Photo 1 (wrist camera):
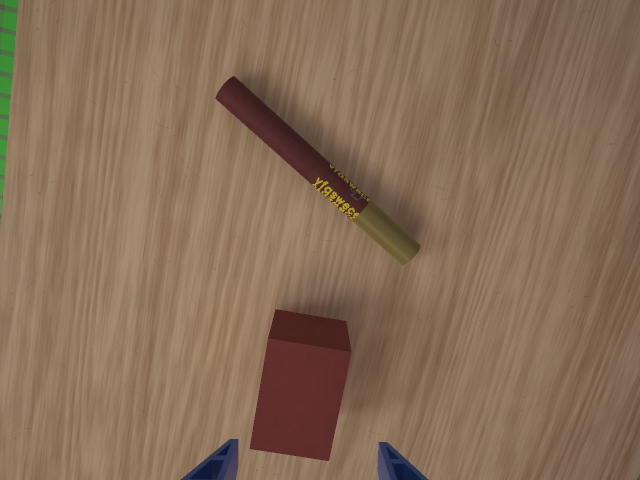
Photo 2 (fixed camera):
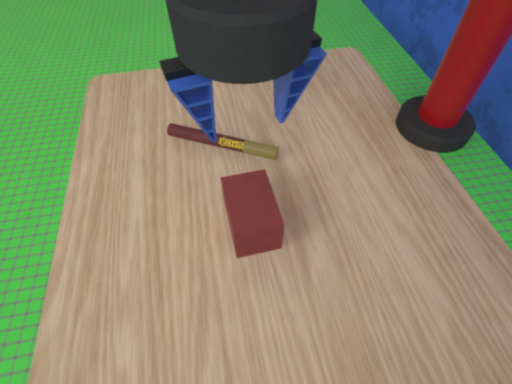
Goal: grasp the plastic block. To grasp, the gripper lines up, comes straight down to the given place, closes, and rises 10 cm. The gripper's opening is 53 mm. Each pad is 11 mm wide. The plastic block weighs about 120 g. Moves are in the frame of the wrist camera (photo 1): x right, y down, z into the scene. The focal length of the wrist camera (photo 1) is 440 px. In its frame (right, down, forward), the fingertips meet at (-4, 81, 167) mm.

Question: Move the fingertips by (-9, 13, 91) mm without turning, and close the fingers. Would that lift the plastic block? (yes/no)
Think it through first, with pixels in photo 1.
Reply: Open fingertips: (251, 398) and (341, 400)
Their height above the table: 25 mm
Way in: clear.
The fingers overlap it by 19 mm from their tips.
Width at the pads: 47 mm
Once gripped, the pads press on it about 10° from head-on.
Weight: about 120 g
Center of mass: (300, 381), 11 mm horizontally from the middle of where it's gripped
The pads can hold that.
Answer: yes

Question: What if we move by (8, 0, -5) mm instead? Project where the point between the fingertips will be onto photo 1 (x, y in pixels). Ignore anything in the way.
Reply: (329, 460)

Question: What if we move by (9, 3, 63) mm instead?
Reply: (329, 401)

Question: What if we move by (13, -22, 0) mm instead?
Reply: (343, 395)
